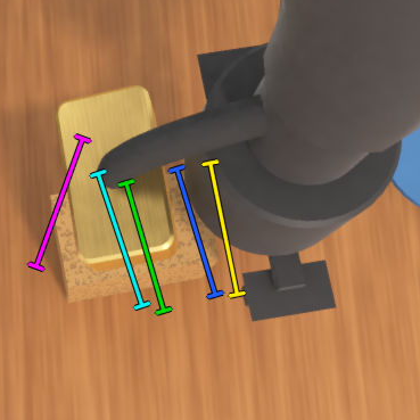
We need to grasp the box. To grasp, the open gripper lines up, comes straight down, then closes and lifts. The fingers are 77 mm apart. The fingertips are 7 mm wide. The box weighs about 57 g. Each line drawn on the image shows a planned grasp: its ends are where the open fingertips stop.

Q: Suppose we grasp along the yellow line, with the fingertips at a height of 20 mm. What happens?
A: The fingers miss it, and close on air.
